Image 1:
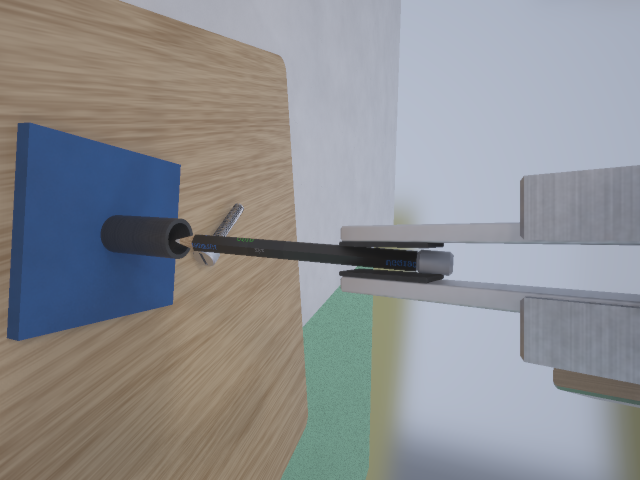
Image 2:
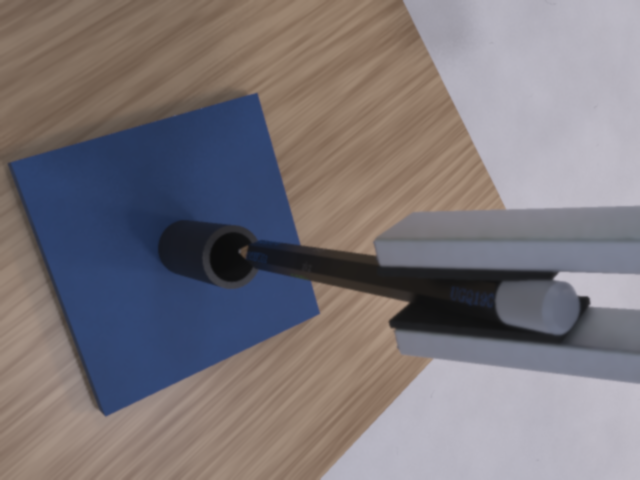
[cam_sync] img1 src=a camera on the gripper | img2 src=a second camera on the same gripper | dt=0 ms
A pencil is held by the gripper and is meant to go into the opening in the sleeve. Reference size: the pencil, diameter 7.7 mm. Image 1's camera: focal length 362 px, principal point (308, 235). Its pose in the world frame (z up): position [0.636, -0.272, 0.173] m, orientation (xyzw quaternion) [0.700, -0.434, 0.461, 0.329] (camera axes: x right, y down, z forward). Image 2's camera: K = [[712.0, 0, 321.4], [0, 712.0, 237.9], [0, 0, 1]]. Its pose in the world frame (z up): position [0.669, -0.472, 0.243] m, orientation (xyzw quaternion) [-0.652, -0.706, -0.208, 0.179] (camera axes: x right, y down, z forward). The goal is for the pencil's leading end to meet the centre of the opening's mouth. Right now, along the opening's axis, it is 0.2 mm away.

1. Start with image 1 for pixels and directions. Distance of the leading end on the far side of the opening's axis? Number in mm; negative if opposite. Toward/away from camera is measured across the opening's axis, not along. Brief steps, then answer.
Image 1: leading end at (175, 240), opening at (179, 238)
Image 2: leading end at (240, 251), opening at (232, 257)
Let g be the gap along the axis, d the offset away from image 1's camera, and s the offset downward in image 1
s ≈ 1.0 mm
In image 1 it looks -1.5 mm out along the axis: 0.76 g + 0.65 d = -1.5
In image 2 it looks 1.6 mm out along the axis: 0.42 g - 0.8 d - 0.42 s = 1.6
Solving: g = 0.1 mm, d = -2.5 mm
Answer: -2.5
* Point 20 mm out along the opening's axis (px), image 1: (218, 241)
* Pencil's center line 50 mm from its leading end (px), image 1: (282, 249)
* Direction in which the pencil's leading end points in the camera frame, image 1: [-0.93, -0.06, 0.36]
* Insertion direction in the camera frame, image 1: [-0.93, -0.06, 0.36]
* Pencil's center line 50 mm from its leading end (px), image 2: (339, 268)
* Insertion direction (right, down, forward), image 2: [-0.52, -0.06, 0.85]
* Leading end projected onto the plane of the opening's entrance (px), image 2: (239, 251)
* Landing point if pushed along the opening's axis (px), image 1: (175, 240)
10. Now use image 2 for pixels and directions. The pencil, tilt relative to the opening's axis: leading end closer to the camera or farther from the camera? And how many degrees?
0 degrees
